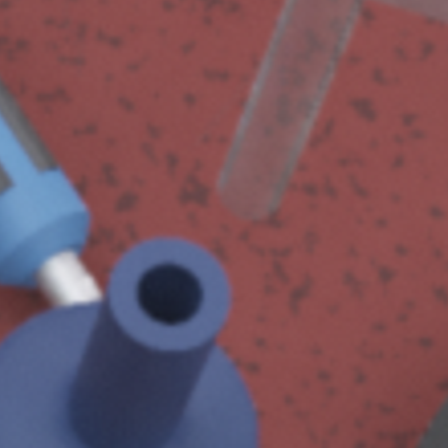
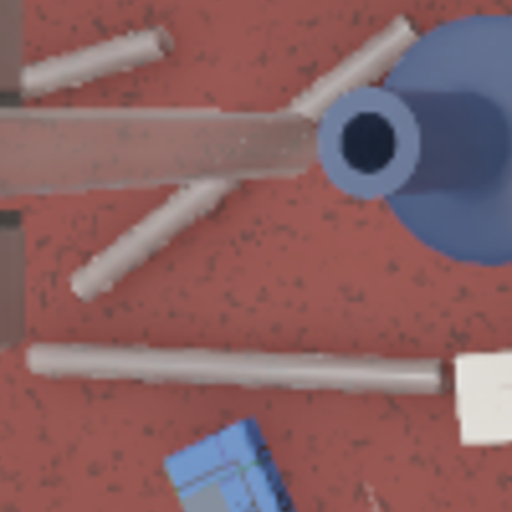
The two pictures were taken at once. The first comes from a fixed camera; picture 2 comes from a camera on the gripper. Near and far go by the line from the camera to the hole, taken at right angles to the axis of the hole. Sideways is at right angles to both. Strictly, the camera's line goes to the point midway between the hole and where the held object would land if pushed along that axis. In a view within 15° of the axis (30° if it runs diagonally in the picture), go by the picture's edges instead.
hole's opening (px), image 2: (368, 142)
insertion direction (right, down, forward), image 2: [0.35, 0.00, 0.94]
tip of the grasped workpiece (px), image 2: (290, 143)
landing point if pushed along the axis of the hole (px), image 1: (201, 302)
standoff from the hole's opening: 0.0267 m
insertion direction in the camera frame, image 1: [-0.03, 0.26, 0.96]
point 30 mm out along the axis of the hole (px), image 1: (221, 165)

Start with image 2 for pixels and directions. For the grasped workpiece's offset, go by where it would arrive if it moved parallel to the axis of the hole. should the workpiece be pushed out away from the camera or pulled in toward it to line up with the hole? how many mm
pushed out away from the camera, 3.5 mm

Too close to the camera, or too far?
Too close.
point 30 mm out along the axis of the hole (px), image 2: (244, 145)
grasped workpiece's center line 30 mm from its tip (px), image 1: (308, 42)
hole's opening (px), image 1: (169, 294)
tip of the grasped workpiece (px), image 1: (249, 189)
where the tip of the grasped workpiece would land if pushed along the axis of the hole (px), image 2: (395, 141)
